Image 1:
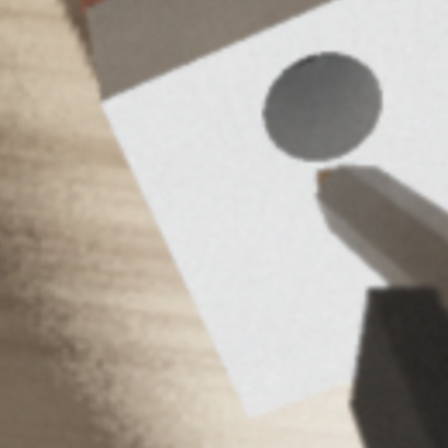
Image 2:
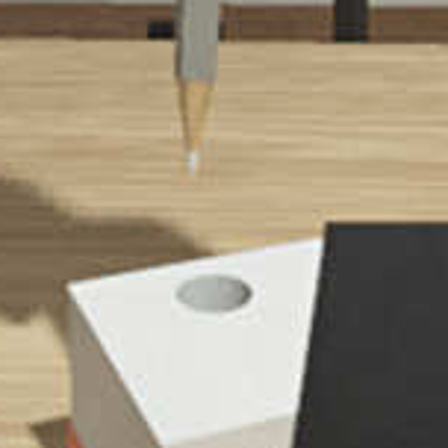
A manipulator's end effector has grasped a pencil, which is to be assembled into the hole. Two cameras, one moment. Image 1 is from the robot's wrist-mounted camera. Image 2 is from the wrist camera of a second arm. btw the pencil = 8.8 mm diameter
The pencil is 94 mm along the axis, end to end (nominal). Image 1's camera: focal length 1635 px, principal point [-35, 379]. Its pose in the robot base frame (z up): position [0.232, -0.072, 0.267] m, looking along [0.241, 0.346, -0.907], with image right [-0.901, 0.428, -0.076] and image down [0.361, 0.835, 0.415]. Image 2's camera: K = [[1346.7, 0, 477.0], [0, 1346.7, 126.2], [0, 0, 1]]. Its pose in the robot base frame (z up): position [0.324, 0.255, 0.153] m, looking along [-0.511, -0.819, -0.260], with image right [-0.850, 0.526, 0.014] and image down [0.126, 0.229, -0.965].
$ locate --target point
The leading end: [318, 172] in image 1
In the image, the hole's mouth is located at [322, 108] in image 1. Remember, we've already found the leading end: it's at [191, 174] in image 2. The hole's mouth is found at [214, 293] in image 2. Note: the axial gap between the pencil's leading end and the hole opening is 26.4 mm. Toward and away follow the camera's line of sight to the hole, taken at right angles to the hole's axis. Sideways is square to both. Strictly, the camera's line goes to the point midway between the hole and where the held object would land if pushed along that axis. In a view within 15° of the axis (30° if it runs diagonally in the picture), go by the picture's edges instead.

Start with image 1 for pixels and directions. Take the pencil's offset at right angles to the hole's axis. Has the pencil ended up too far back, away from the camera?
No

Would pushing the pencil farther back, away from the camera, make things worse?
No

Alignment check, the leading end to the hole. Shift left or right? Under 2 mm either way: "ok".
right

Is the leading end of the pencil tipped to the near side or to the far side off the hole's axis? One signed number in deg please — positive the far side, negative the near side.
+17

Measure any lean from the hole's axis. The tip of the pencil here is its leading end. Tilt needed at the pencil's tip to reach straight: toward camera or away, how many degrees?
Toward, 17°

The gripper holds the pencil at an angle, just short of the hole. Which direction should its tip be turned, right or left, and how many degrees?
Right, 7 degrees

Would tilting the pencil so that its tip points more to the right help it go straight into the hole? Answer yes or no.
yes

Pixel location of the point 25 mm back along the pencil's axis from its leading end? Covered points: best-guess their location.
[362, 206]

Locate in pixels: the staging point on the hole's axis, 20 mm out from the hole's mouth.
[350, 173]

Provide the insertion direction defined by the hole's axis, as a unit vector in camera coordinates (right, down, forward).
[0.00, -0.56, 0.83]

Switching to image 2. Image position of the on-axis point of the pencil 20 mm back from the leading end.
[195, 79]

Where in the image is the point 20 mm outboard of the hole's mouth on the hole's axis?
[217, 210]

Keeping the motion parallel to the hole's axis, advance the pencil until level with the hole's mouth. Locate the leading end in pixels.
[189, 284]

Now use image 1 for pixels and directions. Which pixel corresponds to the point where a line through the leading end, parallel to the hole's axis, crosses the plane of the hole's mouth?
[283, 85]

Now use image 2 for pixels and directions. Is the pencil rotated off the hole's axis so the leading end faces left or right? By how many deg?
0°

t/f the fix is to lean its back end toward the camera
true

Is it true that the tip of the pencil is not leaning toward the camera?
No
